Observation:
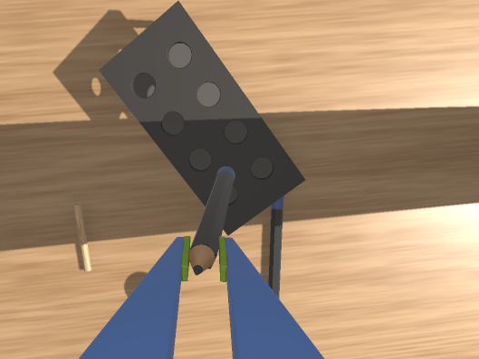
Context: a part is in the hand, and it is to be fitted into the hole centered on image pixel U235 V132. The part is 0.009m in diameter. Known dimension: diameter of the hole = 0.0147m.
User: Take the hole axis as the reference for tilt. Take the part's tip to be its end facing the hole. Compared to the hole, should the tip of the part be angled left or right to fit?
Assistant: Left.

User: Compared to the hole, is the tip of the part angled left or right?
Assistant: Right.

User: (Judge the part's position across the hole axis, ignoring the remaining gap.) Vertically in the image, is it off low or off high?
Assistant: Low

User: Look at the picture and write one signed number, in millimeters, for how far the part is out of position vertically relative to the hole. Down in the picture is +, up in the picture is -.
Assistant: +16.1 mm

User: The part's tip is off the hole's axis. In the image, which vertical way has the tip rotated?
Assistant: Up

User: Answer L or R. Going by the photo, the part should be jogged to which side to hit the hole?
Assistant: R

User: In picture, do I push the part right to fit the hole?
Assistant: Yes
